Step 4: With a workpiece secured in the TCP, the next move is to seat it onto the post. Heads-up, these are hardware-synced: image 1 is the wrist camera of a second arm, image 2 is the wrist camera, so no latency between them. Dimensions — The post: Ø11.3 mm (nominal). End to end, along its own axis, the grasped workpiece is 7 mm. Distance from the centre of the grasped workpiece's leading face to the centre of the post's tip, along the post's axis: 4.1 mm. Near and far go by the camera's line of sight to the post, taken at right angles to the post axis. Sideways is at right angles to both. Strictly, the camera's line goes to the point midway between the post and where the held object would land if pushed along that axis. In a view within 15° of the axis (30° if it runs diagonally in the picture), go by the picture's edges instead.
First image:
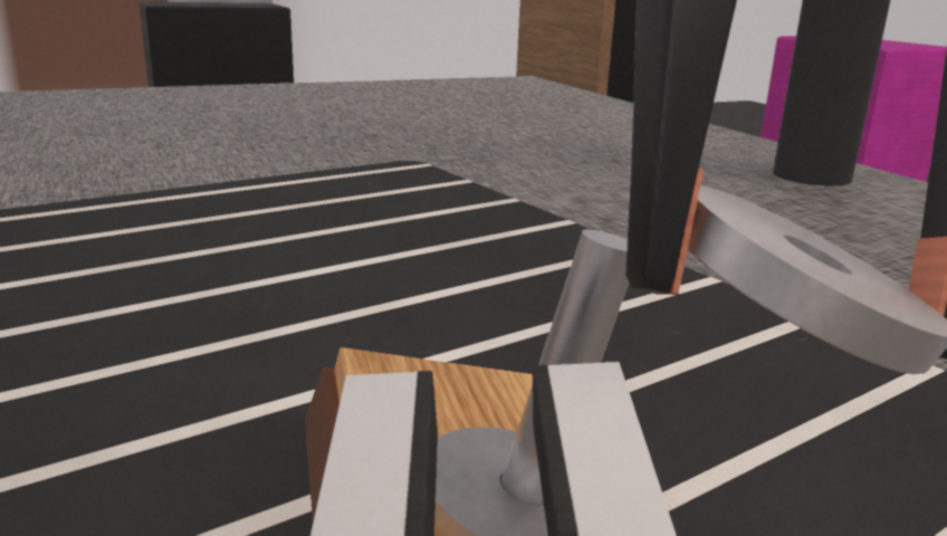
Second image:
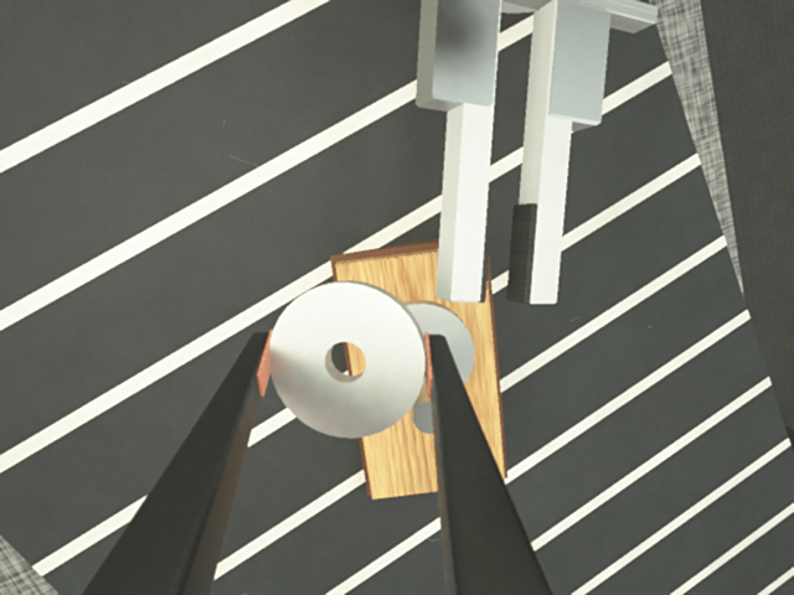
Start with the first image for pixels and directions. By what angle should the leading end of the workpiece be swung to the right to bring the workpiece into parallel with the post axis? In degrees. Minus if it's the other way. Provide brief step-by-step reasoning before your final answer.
Leading end at (793, 290)
10 mm back along its center line: (828, 238)
If it were straight, that would be at (817, 233)
The difference has a component of 11.9 px to the right
At about 6.69 px/mm, that's 11.9 / 6.69 = 1.8 mm
Its back end leans asin(1.8 / 10) = 10° that way, so its leading end points to the left
Final answer: 10

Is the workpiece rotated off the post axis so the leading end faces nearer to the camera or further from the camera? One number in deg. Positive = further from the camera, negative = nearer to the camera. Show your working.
Leading end at (793, 290)
10 mm back along its center line: (828, 238)
If it were straight, that would be at (817, 233)
The difference has a component of 0.1 px nearer to the camera
At about 1.1 px/mm, that's 0.1 / 1.1 = 0.1 mm
Its back end leans asin(0.1 / 10) = 1° that way, so its leading end points further from the camera
Final answer: 1

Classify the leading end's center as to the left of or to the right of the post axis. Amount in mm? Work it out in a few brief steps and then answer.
Leading end at (793, 290), post at (611, 240)
Gap along the axis ≈ 4.1 mm
Pushed straight on, it lands at (784, 312)
Its miss has a component of 186.7 px to the right
Scale that way ≈ 5.89 px/mm
Offset = 186.7 / 5.89 = 31.7 mm
Final answer: 31.7 mm right

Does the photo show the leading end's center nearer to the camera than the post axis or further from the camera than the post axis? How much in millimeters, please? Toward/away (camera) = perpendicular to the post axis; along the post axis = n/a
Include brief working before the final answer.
The first image: leading end at (793, 290), post at (611, 240)
The second image: leading end at (350, 355), post at (430, 417)
Let g be the gap along the axis, d the offset away from the first image's camera, and s the offset to the right in the first image
s ≈ 31.7 mm
In the first image it looks 1.5 mm out along the axis: 0.98 g + 0.21 d - 0.02 s = 1.5
In the second image it looks -21.3 mm out along the axis: 0.46 g + 0.71 d - 0.54 s = -21.3
Solving: g = 4.0 mm, d = -8.5 mm
Final answer: 8.5 mm nearer
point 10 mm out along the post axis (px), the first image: (628, 189)
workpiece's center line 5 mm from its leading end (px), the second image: (346, 360)
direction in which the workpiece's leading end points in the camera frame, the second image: [0.13, -0.15, 0.98]
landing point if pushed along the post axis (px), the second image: (351, 351)

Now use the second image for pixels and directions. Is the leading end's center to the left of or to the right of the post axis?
left

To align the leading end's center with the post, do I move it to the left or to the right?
right
